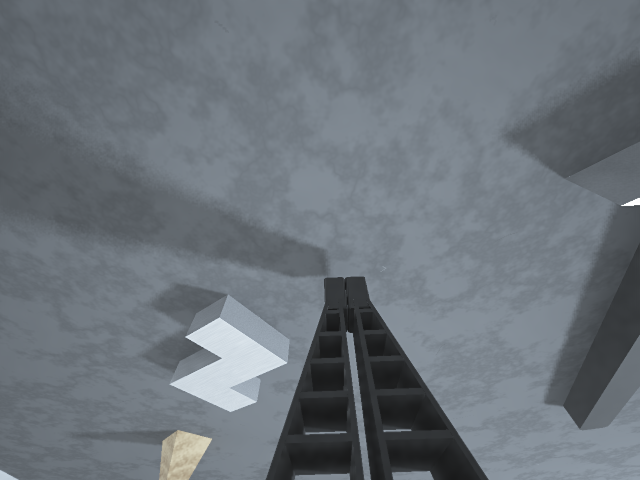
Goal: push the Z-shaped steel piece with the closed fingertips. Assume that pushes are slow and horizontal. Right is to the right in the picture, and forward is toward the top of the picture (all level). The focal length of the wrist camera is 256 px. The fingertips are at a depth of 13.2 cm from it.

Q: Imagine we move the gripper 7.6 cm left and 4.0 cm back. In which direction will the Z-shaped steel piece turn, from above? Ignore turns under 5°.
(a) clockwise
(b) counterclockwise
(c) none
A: b

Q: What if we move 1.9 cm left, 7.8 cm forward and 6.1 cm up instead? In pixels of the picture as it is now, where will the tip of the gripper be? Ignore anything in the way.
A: (283, 216)

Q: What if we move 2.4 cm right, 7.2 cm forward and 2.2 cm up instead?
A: (449, 164)
